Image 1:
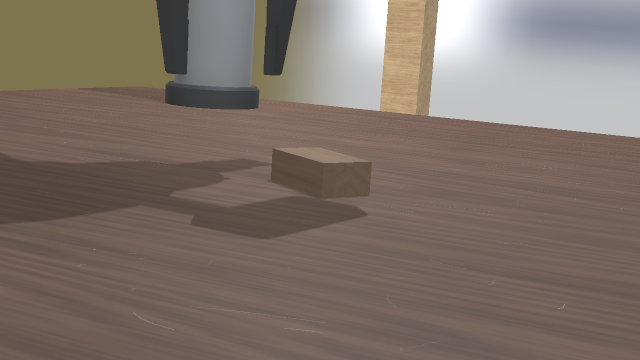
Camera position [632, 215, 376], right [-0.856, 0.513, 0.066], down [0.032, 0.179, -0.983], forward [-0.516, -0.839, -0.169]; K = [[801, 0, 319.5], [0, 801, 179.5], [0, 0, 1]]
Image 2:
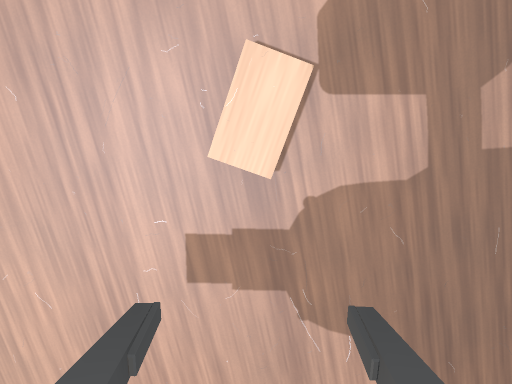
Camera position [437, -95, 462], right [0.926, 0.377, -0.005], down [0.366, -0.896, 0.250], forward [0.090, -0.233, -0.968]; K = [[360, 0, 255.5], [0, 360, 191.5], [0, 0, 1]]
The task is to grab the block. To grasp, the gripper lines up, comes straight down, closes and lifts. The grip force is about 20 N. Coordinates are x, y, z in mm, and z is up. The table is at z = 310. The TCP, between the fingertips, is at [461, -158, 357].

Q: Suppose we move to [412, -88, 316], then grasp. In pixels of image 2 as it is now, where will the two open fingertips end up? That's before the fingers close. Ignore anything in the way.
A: [126, 56] and [285, 59]

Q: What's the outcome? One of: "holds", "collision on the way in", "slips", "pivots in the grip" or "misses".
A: collision on the way in

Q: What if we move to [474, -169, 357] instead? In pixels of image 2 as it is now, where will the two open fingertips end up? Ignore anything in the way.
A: [188, 350] and [368, 354]

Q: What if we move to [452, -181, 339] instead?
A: [133, 325] and [290, 328]

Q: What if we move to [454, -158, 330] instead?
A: [163, 266] and [315, 268]

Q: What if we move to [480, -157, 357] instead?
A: [217, 326] and [401, 330]

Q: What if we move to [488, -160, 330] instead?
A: [240, 297] and [389, 299]

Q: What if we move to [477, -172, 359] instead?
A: [190, 364] and [372, 367]
